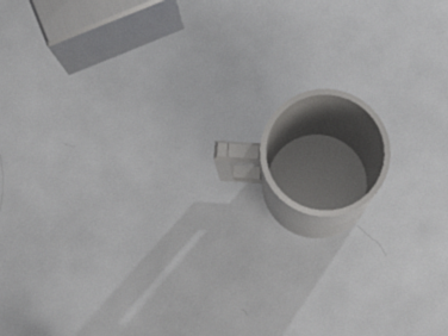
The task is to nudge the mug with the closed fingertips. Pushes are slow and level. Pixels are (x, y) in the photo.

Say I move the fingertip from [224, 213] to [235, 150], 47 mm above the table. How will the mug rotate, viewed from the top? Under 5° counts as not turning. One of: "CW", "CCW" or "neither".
CW
